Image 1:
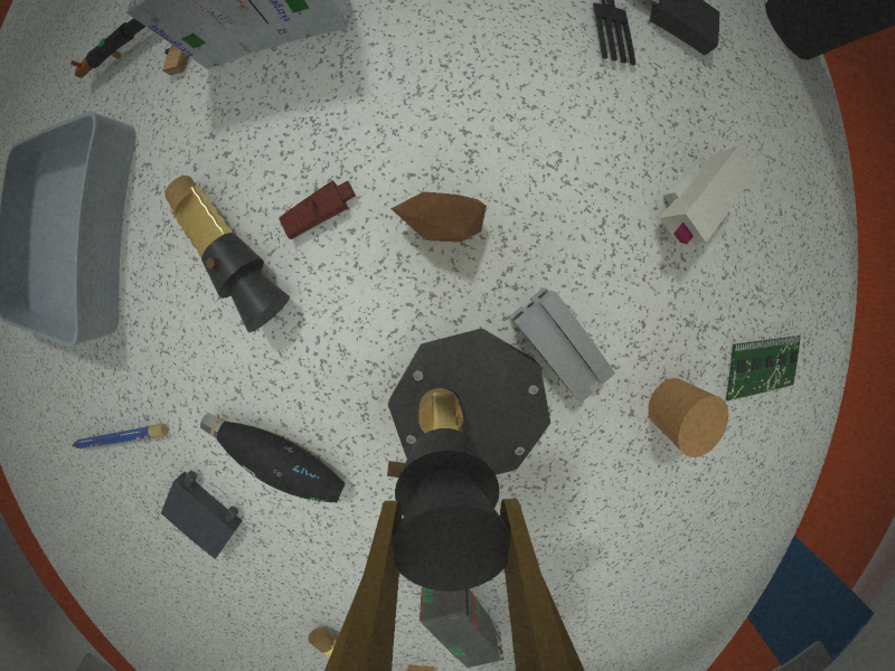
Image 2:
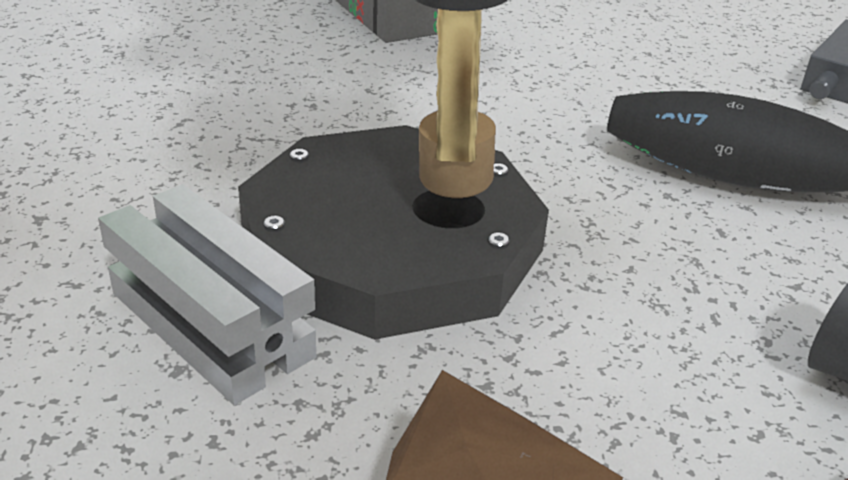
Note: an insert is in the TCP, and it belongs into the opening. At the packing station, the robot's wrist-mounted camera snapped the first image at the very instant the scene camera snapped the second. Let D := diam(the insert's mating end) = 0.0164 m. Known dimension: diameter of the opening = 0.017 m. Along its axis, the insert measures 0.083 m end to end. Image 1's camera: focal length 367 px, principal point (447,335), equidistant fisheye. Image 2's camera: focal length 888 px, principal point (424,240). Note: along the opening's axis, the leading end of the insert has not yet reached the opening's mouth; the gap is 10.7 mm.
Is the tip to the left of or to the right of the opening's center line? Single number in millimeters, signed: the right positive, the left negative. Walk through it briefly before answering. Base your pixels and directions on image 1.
Tip at (439,406), opening at (441,406)
Gap along the axis ≈ 10.7 mm
Pushed straight in, it lands at (440,397)
Its miss has a component of 1.9 px to the left
Scale that way ≈ 2.33 px/mm
Offset = 1.9 / 2.33 = 0.8 mm
=> -0.8
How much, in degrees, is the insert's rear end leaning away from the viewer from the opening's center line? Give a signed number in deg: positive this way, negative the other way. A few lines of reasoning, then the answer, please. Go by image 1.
Tip at (439,406)
50 mm back along its center line: (445,471)
If it were straight, that would be at (436,475)
The difference has a component of 3.7 px toward the viewer
At about 2.99 px/mm, that's 3.7 / 2.99 = 1.2 mm
Its rear end leans asin(1.2 / 50) = 1° that way, so its tip points away from the viewer
=> -1
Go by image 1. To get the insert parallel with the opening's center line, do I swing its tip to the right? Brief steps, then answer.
Tip at (439,406)
50 mm back along its center line: (445,471)
If it were straight, that would be at (436,475)
The difference has a component of 8.4 px to the right
At about 3.65 px/mm, that's 8.4 / 3.65 = 2.3 mm
Its rear end leans asin(2.3 / 50) = 3° that way, so its tip points to the left
=> Yes
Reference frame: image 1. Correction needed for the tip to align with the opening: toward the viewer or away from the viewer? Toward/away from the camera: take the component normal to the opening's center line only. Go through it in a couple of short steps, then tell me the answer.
Image 1: tip at (439,406), opening at (441,406)
Image 2: tip at (456,177), opening at (448,207)
Let g be the gap along the axis, d the offset away from image 1's camera, and s the offset to the right in image 1
s ≈ -0.8 mm
In image 1 it looks 0.2 mm out along the axis: 0.38 g + 0.92 d + 0.01 s = 0.2
In image 2 it looks 6.7 mm out along the axis: 0.84 g + 0.54 d - 0.05 s = 6.7
Solving: g = 10.6 mm, d = -4.2 mm
=> Away
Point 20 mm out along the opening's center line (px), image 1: (441,426)
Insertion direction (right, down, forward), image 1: [0.00, -0.20, 0.98]
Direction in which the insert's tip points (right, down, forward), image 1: [-0.05, -0.17, 0.98]
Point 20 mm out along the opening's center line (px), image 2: (454,131)
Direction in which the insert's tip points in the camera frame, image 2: [0.00, 0.80, 0.60]
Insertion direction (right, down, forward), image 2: [-0.05, 0.82, 0.58]
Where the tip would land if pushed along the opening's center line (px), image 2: (453,218)
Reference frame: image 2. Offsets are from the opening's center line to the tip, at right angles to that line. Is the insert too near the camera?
Yes
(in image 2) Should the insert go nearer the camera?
No
